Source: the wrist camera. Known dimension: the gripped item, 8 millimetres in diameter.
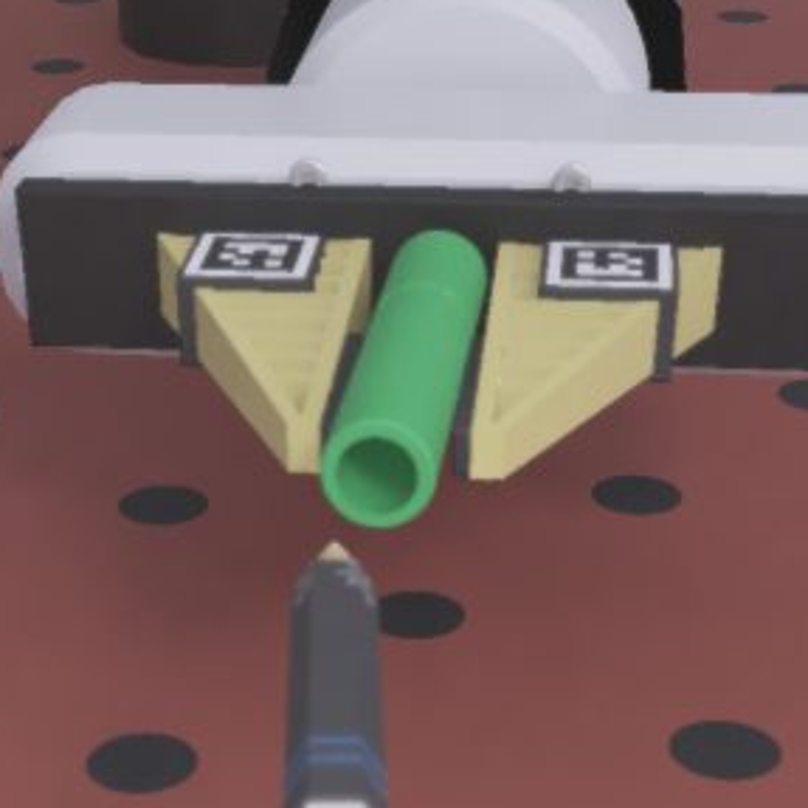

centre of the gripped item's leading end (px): (334, 546)
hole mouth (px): (376, 476)
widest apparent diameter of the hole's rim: 84 px
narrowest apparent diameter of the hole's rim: 77 px
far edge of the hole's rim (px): (365, 512)
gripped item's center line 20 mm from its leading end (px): (334, 632)
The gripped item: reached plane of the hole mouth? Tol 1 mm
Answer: no
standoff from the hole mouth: 1.7 cm
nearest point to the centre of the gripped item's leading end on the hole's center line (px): (353, 550)
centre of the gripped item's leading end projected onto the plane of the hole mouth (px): (358, 472)
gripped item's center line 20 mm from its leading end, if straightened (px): (300, 647)
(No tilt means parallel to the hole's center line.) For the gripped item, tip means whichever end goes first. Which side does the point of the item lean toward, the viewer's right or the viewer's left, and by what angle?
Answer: The viewer's left, 7.1°
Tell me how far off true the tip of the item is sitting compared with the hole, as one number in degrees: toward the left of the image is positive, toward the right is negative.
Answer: 7.1°
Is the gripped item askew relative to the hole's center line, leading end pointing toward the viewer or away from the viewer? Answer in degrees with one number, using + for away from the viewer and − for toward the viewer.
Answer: +6.9
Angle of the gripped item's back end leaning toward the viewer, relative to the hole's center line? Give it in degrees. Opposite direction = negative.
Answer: +6.9
